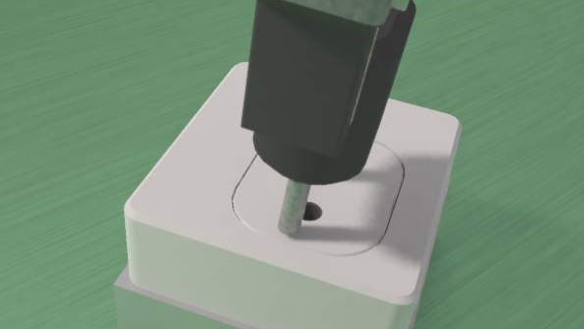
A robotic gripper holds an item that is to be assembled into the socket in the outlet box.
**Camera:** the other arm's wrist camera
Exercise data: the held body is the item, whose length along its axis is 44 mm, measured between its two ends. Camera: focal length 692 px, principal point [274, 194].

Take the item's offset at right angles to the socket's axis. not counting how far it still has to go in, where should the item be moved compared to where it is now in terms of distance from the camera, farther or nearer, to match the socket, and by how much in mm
farther, 6.8 mm

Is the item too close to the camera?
Yes.

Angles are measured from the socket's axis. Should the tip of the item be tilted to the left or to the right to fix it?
The tip should be tilted to the right.

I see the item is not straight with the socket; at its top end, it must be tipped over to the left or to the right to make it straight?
It must be tipped to the left.

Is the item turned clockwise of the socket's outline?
No.

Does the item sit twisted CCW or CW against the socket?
It sits twisted 2° CCW.

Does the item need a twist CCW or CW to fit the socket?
It needs a 2° twist CW.

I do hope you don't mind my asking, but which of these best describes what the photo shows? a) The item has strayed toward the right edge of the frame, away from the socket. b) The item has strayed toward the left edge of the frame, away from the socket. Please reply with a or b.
b

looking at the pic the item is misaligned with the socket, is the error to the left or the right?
to the left

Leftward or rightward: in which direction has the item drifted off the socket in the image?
Leftward
